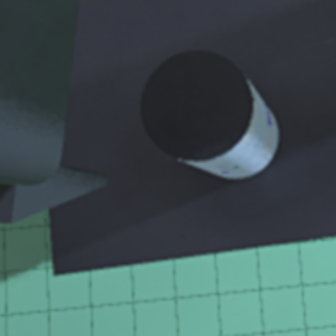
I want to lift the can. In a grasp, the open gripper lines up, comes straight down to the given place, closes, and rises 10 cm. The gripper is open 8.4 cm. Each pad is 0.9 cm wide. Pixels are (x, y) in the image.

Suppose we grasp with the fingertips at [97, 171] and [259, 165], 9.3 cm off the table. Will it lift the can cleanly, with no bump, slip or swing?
No
